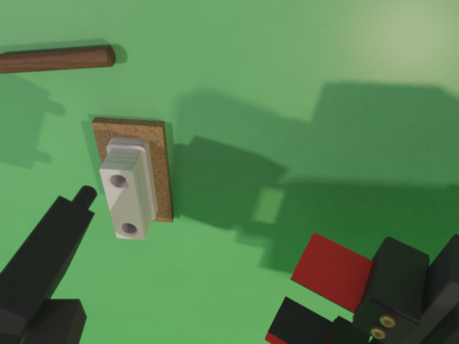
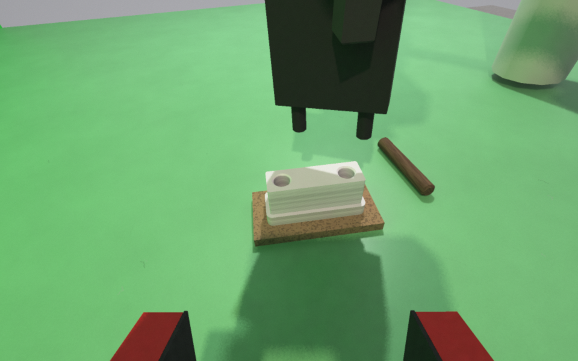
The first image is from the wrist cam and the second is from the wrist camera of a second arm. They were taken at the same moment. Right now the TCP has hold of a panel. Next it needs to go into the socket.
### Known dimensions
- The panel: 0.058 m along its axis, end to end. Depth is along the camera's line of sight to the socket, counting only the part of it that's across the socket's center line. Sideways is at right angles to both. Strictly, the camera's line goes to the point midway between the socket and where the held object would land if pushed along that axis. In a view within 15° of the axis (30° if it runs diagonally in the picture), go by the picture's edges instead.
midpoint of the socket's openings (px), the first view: [123, 207]
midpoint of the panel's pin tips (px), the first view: [80, 211]
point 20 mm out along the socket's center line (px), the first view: [110, 239]
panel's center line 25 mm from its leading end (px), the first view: [49, 258]
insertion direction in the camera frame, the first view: [0.08, -0.64, 0.77]
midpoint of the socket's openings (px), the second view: [314, 175]
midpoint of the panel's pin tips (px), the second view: [330, 133]
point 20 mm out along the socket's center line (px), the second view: [315, 141]
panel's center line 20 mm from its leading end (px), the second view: [331, 92]
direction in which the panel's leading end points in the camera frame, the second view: [0.07, 0.80, 0.59]
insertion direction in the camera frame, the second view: [0.05, 0.74, 0.67]
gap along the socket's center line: 1.44 cm
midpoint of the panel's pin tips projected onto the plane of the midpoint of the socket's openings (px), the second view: [328, 157]
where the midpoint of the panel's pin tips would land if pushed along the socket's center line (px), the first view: [92, 189]
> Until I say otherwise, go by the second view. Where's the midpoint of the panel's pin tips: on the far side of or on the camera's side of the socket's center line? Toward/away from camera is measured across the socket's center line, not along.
far side
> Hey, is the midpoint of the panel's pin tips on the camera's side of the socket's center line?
no
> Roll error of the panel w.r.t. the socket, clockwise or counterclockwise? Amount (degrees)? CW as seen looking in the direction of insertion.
28° clockwise
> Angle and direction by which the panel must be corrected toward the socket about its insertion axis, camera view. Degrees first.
28° counterclockwise
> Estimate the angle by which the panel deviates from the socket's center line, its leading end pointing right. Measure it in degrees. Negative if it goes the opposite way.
2
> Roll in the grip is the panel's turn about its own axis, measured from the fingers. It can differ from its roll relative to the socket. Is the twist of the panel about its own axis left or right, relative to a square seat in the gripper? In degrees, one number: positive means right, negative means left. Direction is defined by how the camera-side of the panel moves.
-28
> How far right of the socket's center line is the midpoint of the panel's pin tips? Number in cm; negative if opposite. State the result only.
0.67
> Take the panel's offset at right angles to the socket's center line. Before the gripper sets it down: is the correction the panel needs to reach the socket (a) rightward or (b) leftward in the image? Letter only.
b
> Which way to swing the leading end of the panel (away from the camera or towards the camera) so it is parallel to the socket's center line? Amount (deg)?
6° away
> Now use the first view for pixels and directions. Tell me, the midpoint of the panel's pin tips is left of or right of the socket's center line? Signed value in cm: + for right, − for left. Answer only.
-1.64
